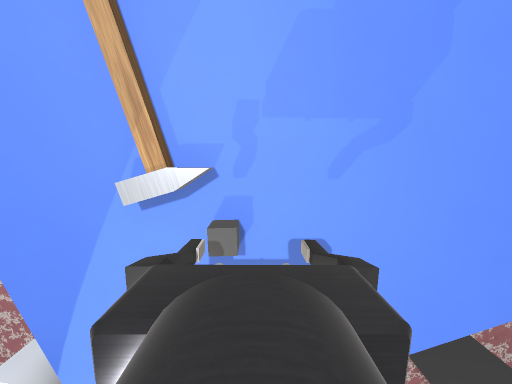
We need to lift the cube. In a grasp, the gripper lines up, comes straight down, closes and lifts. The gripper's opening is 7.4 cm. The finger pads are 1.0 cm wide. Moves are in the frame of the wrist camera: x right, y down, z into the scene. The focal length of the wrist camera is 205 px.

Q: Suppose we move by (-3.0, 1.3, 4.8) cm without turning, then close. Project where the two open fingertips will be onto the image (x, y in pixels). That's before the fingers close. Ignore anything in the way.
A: (187, 246) and (261, 246)

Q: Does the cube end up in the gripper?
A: Yes

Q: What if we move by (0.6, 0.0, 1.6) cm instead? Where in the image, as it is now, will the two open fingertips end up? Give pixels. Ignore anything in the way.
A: (217, 240) and (304, 241)
